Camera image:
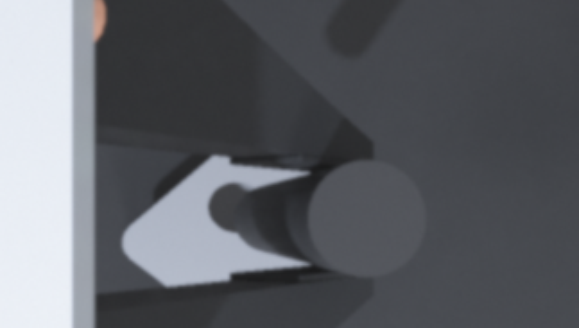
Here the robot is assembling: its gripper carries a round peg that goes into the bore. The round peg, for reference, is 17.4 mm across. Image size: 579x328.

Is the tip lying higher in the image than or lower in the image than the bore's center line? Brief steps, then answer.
Tip at (272, 218), bore at (237, 207)
Gap along the axis ≈ 85.6 mm
Pushed straight in, it lands at (230, 218)
Its miss has a component of 11.3 px toward the bottom of the picture
Scale that way ≈ 2.69 px/mm
Offset = 11.3 / 2.69 = 4.2 mm
=> Lower
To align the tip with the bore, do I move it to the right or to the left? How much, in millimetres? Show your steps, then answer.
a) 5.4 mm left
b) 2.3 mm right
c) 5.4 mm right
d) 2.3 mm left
Tip at (272, 218), bore at (237, 207)
Gap along the axis ≈ 85.6 mm
Pushed straight in, it lands at (230, 218)
Its miss has a component of 6.9 px to the left
Scale that way ≈ 3.05 px/mm
Offset = 6.9 / 3.05 = 2.3 mm
=> b
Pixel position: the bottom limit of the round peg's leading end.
(272, 252)
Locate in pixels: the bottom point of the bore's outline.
(237, 232)
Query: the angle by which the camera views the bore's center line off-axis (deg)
7 degrees
